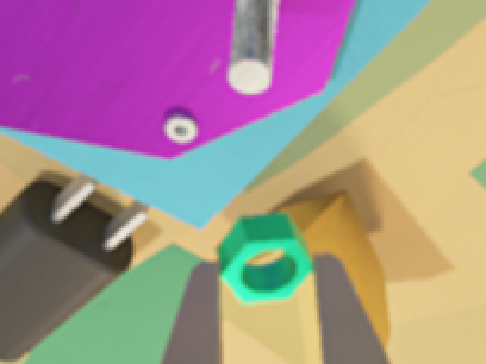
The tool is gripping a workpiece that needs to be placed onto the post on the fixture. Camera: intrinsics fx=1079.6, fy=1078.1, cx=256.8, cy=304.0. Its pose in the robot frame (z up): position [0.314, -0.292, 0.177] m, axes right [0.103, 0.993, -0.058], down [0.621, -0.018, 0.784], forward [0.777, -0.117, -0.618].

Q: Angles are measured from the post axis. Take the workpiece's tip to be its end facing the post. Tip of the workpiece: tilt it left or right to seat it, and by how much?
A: Right by 14°
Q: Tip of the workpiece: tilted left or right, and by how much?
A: Left by 14°
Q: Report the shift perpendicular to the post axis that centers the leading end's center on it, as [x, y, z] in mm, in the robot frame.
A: [-0.2, -3.2, 0.0]
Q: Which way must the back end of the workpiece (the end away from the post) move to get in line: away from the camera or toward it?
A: Away from the camera
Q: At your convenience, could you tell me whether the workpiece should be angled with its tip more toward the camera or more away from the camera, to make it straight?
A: Toward
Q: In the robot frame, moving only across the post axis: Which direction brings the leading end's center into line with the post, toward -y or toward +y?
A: -y
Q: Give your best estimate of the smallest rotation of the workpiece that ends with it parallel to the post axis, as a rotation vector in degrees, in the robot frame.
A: [15, 4, 0]
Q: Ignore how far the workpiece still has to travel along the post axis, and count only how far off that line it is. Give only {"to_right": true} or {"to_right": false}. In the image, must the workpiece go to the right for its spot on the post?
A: {"to_right": false}
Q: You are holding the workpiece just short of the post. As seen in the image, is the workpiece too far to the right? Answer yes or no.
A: Yes
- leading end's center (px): (260, 243)
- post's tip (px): (249, 77)
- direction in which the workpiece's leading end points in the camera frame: [-0.19, -0.71, 0.68]
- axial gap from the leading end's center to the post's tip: 30.0 mm
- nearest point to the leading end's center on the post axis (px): (233, 242)
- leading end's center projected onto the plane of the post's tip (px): (272, 77)
